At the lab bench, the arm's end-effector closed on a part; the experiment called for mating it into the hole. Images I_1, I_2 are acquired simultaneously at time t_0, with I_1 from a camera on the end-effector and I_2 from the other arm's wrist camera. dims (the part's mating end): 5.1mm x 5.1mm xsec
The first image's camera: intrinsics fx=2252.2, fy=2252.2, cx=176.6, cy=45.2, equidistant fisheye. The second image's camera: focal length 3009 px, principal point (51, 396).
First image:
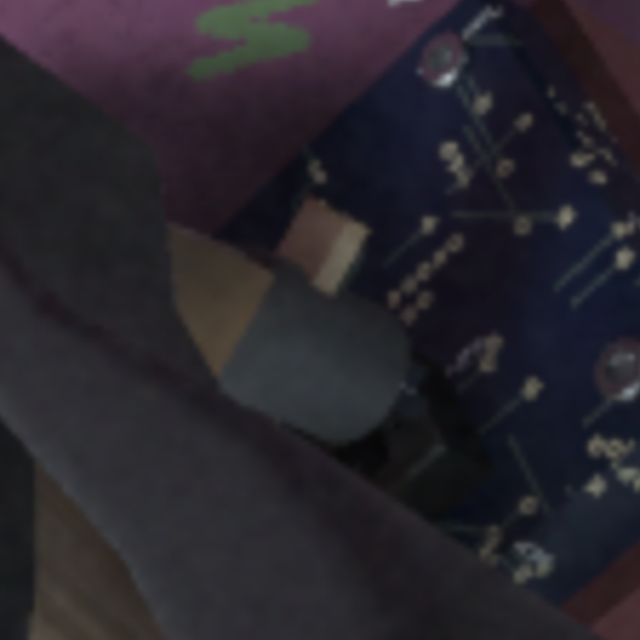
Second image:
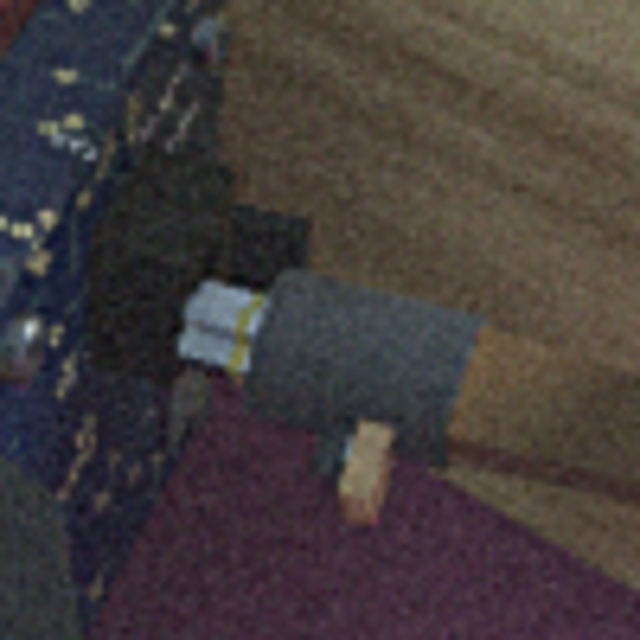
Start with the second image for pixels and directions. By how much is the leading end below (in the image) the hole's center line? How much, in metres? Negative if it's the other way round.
0.0030

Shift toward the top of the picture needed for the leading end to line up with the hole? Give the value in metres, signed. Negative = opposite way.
0.0030

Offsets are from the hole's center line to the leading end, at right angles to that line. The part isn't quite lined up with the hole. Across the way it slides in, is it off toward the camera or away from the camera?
toward

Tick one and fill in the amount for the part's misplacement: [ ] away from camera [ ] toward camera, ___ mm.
Toward camera, 3.1 mm

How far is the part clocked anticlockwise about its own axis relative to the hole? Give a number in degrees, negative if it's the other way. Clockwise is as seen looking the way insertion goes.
24

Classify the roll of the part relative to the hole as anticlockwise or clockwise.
anticlockwise

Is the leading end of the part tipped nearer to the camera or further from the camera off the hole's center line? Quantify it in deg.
nearer, 1°
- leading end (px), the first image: (401, 396)
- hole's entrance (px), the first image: (363, 437)
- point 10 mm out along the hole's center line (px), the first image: (268, 394)
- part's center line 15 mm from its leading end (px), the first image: (255, 326)
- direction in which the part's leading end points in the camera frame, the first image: [0.69, 0.40, 0.60]
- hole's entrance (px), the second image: (207, 277)
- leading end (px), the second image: (191, 321)
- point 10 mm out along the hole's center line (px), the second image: (357, 316)
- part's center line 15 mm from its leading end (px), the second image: (422, 383)
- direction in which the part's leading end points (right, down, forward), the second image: [-0.93, -0.26, 0.27]
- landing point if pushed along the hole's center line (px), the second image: (183, 319)
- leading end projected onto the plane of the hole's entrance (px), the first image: (406, 398)

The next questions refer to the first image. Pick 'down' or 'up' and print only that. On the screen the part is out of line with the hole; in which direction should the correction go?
down

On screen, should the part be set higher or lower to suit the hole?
lower
